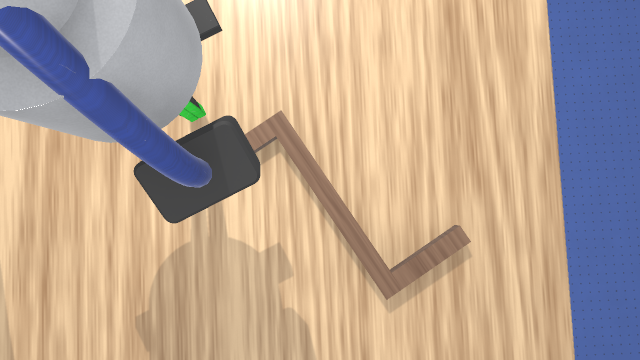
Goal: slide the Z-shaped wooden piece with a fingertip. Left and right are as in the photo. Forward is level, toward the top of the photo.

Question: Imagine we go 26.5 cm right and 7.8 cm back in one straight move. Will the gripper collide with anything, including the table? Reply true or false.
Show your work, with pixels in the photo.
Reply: Path of the gripper's tip: (196, 113) to (540, 213)
Height above the table: 0.5 cm to 0.5 cm
After 4.0 cm, a finger hits the Z-shaped wooden piece at (253, 128).
Answer: true
